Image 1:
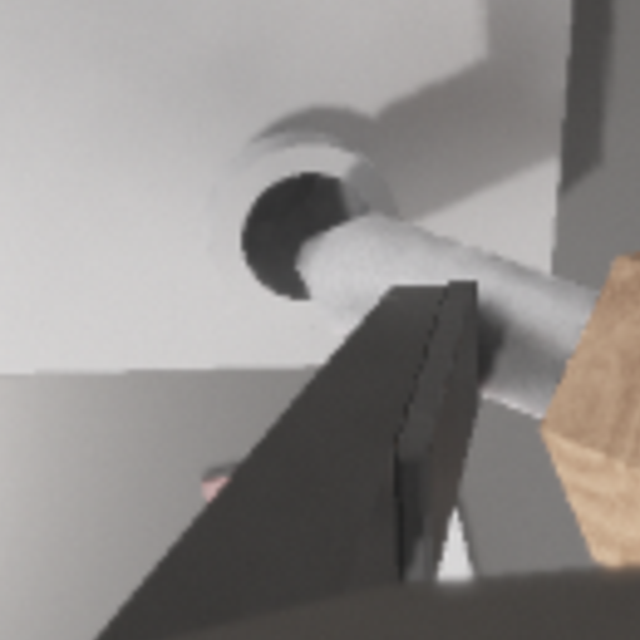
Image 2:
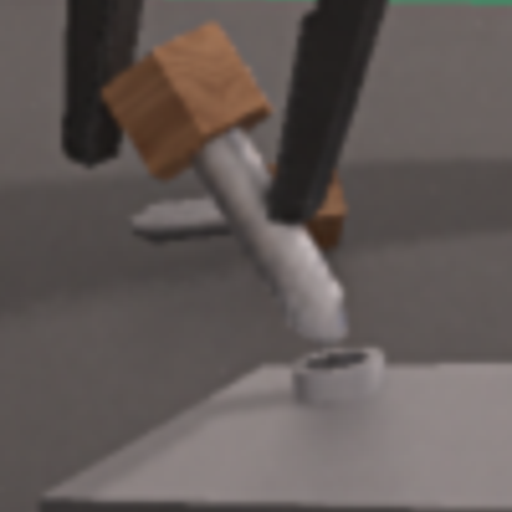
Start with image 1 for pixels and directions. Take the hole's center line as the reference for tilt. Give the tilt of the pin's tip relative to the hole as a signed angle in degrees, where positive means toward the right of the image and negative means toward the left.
-28°
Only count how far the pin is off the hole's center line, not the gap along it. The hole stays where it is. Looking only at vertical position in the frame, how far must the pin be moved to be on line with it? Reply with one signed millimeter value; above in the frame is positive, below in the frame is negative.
+1 mm
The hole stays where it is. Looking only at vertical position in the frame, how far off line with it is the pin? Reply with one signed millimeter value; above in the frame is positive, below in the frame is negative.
-1 mm
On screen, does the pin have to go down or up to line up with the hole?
Up
